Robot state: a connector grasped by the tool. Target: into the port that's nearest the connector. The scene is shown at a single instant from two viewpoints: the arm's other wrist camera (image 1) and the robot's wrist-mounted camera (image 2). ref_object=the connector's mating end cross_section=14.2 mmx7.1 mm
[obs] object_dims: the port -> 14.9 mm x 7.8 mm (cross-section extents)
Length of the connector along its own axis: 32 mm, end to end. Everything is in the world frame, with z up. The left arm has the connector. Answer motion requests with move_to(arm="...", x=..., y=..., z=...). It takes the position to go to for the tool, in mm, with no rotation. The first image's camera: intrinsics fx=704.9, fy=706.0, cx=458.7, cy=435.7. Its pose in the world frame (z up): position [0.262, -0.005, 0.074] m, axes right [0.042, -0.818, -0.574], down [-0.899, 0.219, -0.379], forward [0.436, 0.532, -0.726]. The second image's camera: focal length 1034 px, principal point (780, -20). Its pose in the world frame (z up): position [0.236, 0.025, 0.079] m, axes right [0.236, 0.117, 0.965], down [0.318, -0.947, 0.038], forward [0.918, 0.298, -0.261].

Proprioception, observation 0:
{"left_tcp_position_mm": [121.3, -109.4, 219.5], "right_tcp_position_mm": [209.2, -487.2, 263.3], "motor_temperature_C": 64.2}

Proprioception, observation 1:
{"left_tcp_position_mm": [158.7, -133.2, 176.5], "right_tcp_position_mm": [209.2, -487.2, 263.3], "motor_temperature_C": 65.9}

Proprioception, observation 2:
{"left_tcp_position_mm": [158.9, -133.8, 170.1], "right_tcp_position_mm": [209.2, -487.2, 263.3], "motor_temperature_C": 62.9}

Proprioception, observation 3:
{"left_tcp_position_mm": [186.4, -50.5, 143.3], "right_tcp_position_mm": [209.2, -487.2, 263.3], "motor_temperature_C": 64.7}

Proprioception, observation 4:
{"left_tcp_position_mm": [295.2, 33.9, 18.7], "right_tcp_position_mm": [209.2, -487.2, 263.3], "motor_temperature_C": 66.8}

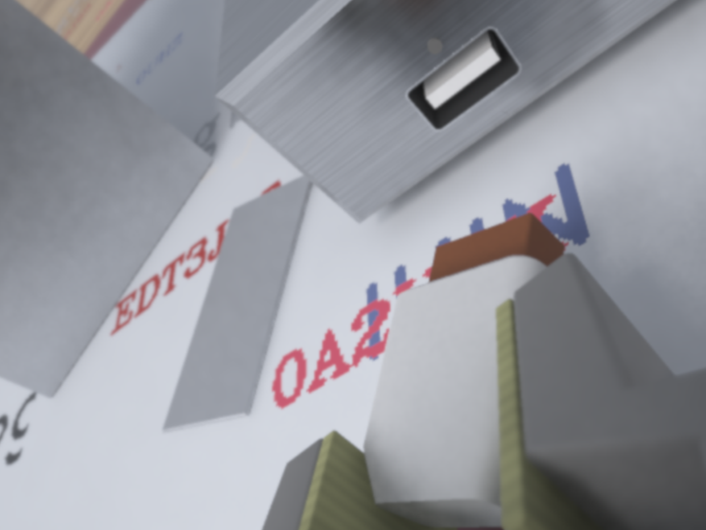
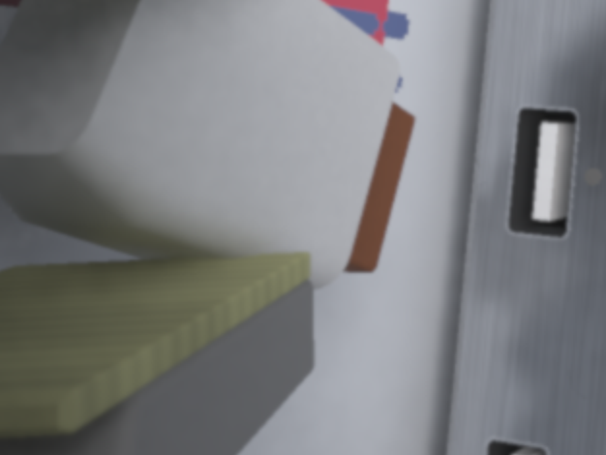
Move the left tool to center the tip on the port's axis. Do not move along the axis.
move_to(arm="left", x=295.2, y=33.7, z=18.8)
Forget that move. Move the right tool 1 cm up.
move_to(arm="right", x=209.2, y=-487.2, z=273.3)
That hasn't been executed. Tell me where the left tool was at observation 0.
[121.3, -109.4, 219.5]
